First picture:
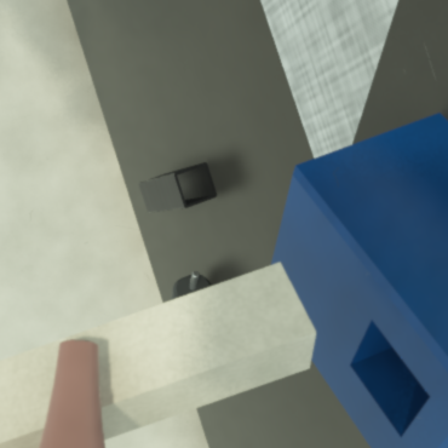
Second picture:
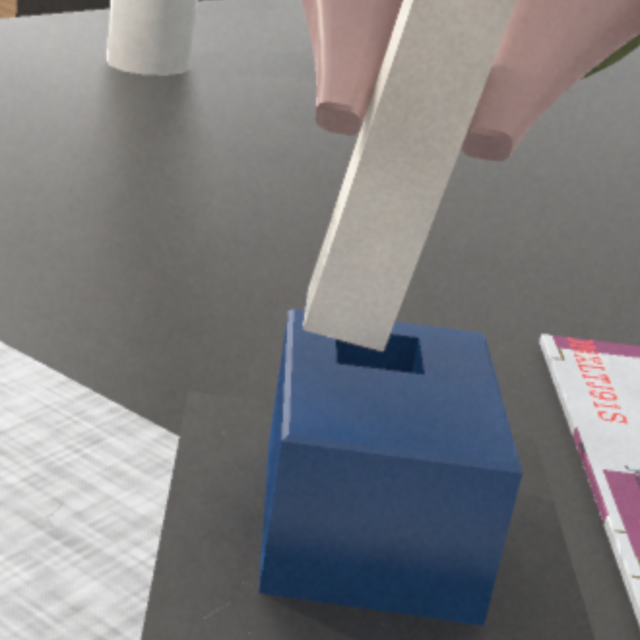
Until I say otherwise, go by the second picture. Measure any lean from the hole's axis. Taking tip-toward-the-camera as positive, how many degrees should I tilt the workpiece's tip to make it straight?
6 degrees
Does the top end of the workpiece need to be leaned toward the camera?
No
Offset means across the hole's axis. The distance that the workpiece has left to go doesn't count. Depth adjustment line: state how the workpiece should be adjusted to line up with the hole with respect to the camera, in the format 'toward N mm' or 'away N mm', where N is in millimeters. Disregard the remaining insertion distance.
away 13 mm
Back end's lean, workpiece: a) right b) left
a
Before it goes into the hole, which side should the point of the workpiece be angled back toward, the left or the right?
It should be angled back toward the right.
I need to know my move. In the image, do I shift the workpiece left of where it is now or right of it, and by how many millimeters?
Right of it, 6 mm
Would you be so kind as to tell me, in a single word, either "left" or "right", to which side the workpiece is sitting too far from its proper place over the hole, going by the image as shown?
left
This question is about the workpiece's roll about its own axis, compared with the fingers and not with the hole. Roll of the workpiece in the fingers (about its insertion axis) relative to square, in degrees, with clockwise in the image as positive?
-11°
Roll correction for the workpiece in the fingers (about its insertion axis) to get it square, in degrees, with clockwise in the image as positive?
11°
